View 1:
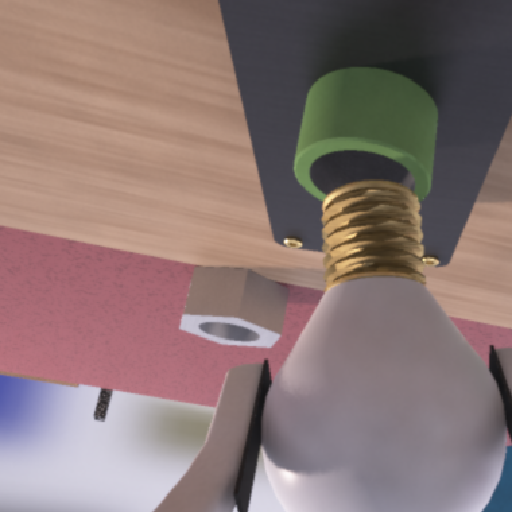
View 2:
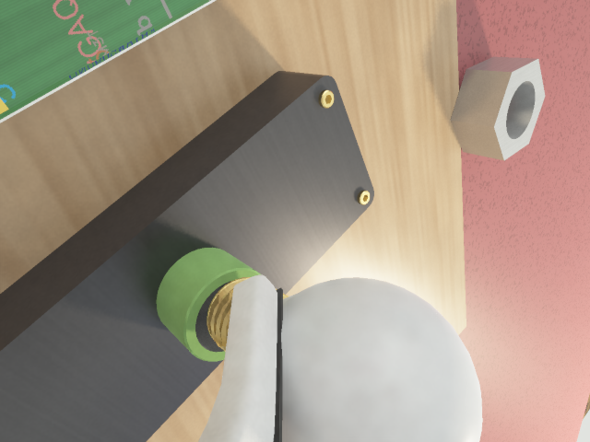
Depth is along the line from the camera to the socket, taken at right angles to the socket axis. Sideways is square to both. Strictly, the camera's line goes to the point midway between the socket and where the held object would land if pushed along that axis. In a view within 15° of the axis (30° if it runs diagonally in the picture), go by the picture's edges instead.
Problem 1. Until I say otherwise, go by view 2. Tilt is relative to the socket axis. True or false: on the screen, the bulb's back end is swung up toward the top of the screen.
True

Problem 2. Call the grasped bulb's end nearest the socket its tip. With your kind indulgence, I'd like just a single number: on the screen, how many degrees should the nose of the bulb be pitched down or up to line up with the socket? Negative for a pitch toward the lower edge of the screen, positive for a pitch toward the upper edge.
+1.7°

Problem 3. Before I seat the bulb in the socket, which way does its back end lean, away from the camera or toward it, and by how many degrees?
Toward the camera, by 9.9 degrees.

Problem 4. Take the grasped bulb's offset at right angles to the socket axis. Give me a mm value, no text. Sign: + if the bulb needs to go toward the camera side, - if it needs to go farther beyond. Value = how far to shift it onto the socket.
-2

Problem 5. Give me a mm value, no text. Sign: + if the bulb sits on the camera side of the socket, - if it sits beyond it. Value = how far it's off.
2

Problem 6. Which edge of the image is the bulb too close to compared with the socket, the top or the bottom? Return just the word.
top

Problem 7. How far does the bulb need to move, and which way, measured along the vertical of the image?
2 mm toward the bottom

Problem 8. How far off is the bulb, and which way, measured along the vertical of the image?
2 mm toward the top
